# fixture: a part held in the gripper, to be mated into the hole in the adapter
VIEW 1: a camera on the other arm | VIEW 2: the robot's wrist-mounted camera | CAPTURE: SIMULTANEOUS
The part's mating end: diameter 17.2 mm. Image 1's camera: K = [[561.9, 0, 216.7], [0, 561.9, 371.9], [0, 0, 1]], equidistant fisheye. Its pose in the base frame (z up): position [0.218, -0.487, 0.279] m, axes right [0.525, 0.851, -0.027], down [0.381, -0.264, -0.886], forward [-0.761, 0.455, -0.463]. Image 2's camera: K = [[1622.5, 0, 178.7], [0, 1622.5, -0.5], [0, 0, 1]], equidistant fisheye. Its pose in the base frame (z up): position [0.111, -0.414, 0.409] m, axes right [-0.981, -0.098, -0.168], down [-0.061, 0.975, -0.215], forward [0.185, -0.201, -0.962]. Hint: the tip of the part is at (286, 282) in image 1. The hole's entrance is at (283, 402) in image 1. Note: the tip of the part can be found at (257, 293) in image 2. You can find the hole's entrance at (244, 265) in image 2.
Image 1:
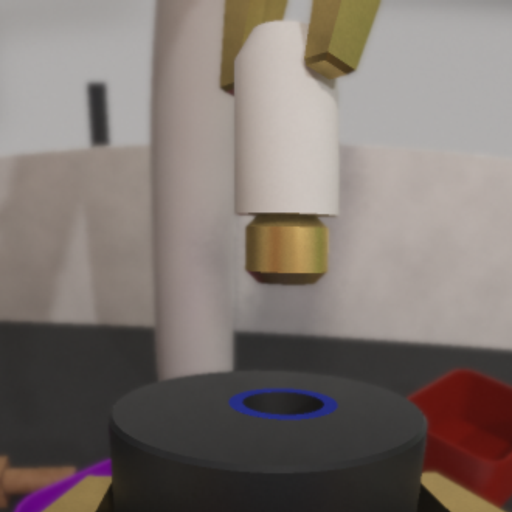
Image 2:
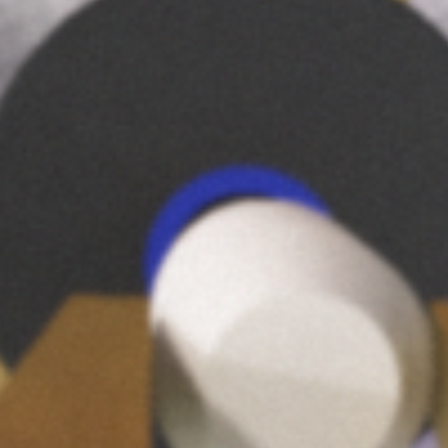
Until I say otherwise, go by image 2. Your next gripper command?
It's lined up and straight, so guide it straight in.
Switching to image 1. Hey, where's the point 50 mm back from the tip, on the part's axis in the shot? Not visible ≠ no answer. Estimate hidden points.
(285, 47)
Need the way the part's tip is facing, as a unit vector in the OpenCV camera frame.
[0.00, 0.97, 0.24]
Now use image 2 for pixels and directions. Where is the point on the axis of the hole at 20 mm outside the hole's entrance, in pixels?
(254, 286)
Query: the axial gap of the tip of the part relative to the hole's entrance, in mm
25.7 mm
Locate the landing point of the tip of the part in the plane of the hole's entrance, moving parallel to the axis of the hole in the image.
(244, 265)
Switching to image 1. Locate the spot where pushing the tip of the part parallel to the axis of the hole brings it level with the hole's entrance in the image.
(283, 402)
